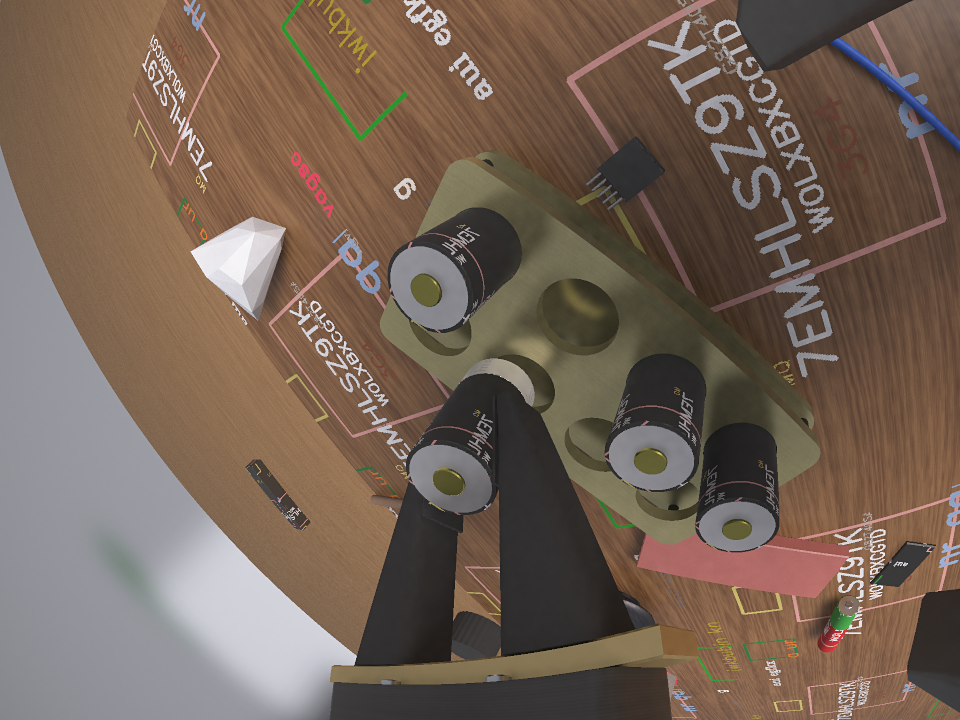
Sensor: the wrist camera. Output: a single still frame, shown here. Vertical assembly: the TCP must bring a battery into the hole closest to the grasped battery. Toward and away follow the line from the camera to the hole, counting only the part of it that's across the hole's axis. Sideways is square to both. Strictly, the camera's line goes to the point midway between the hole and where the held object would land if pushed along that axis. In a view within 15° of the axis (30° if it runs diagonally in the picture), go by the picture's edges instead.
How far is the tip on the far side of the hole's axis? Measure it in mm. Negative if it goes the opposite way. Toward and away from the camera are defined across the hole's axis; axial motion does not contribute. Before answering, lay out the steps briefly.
Tip at (498, 391), hole at (519, 386)
Gap along the axis ≈ 5.7 mm
Pushed straight in, it lands at (505, 382)
Its miss has a component of 5.2 px away from the camera
Scale that way ≈ 2.04 px/mm
Offset = 5.2 / 2.04 = 2.5 mm
So: 2.5
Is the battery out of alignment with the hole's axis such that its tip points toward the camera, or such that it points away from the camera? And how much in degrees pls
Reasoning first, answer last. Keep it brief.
Tip at (498, 391)
50 mm back along its center line: (449, 480)
If it were straight, that would be at (426, 491)
The difference has a component of 18.5 px toward the camera
At about 1.89 px/mm, that's 18.5 / 1.89 = 9.8 mm
Its tail end leans asin(9.8 / 50) = 11° that way, so its tip points away from the camera
So: away, 11 degrees
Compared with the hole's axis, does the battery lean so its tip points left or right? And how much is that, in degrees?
left, 4 degrees
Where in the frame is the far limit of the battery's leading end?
(482, 415)
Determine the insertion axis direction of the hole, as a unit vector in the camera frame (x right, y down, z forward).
[0.43, -0.52, 0.74]
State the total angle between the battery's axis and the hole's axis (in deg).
12 degrees
